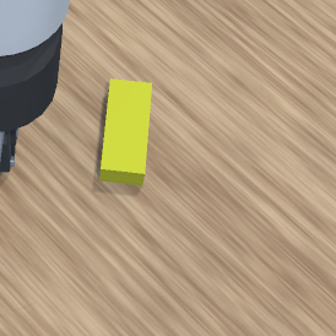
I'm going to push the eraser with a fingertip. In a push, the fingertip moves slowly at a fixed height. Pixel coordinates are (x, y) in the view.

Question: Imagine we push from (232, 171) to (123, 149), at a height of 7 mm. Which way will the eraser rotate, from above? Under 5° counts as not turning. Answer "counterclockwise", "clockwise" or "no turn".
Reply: clockwise
